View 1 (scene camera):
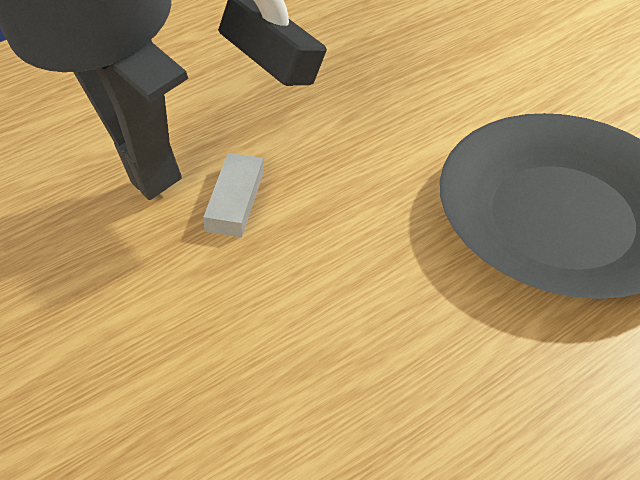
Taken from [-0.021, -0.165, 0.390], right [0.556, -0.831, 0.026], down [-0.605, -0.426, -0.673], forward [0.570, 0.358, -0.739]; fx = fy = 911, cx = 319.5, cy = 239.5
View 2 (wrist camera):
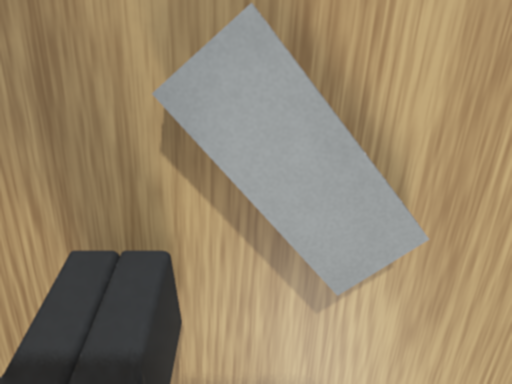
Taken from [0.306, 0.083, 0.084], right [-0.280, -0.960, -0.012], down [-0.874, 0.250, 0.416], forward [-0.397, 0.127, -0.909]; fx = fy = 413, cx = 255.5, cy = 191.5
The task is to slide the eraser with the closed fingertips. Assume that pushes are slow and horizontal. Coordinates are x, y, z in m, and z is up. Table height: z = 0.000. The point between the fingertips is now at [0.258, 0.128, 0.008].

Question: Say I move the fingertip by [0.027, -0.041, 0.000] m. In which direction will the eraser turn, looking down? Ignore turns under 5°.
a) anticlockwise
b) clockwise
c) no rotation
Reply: b
